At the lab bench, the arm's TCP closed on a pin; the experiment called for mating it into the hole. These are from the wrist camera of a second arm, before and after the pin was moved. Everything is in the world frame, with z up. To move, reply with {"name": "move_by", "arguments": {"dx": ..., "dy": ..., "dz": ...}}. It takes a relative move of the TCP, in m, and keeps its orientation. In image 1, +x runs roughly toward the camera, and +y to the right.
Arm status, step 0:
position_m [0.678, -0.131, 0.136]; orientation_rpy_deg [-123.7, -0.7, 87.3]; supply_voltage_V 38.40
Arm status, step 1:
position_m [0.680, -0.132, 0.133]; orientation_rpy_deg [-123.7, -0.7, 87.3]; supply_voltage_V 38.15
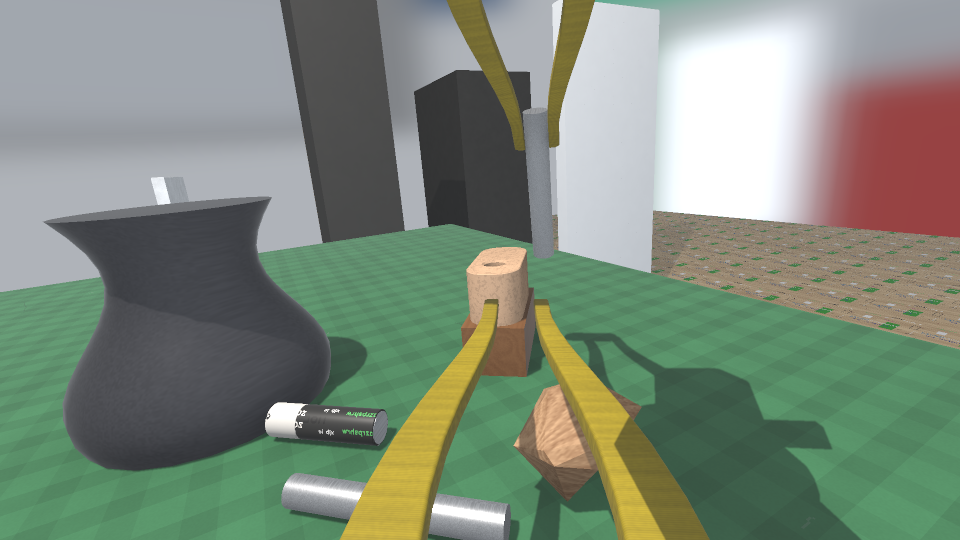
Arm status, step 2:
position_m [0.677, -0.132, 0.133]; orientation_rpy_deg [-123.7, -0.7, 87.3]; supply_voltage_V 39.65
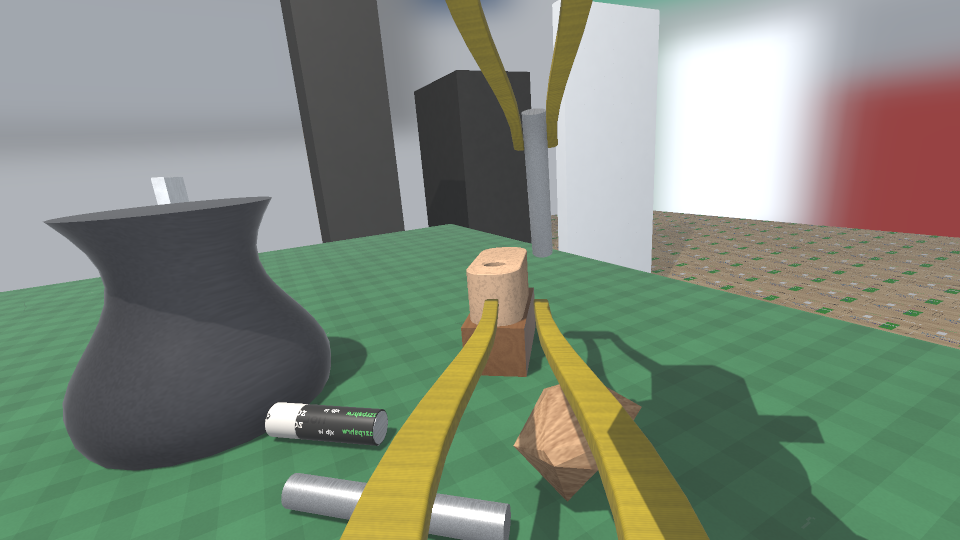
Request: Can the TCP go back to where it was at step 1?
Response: {"name": "move_by", "arguments": {"dx": 0.003, "dy": 0.000, "dz": 0.000}}
